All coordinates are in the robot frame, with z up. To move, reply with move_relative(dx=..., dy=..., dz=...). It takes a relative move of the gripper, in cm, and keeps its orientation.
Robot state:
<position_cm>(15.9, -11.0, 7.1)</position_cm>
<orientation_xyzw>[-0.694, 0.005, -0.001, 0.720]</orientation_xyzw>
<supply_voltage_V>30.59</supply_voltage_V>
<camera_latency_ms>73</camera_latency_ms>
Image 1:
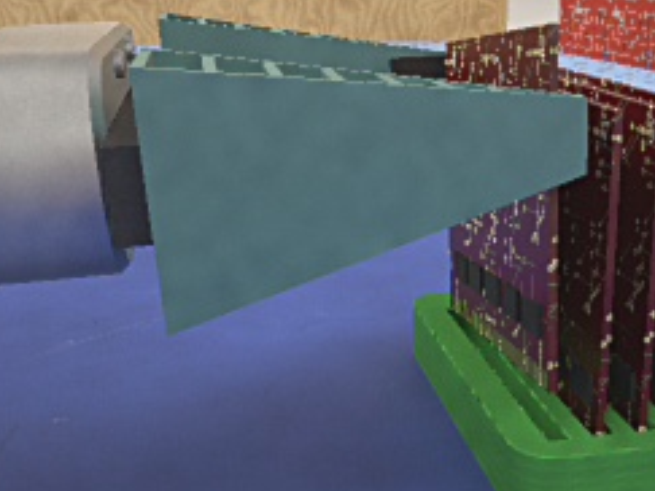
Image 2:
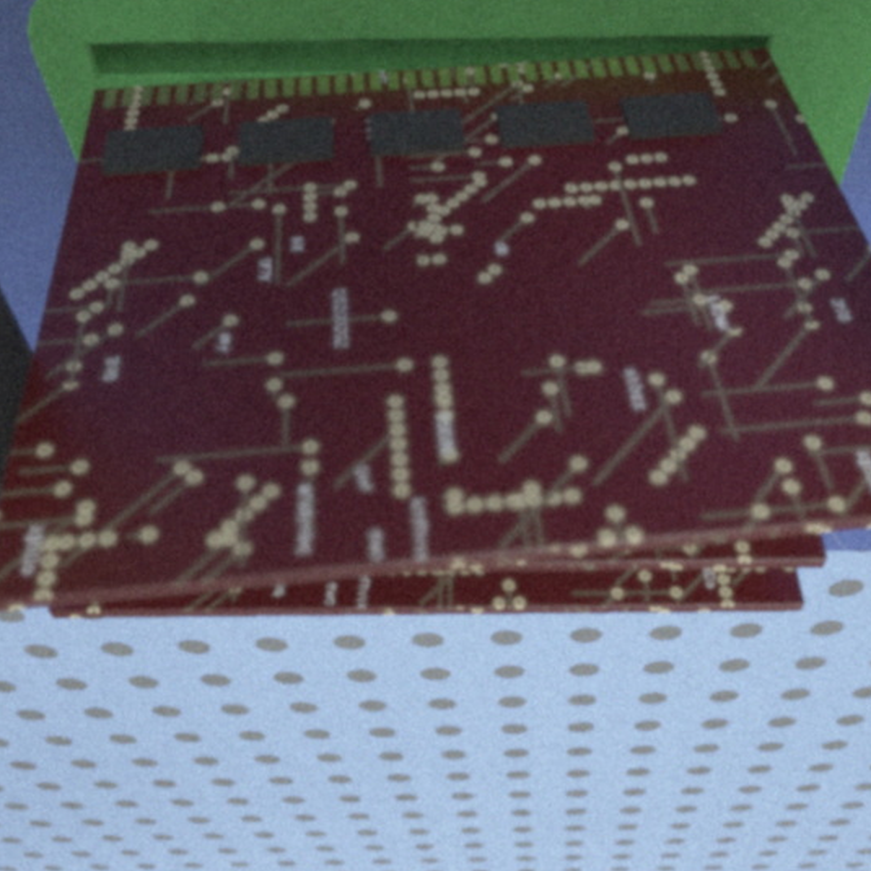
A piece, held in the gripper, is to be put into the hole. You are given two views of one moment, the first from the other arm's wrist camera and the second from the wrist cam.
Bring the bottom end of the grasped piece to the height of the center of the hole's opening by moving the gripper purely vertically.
move_relative(dx=0.0, dy=0.0, dz=-0.4)
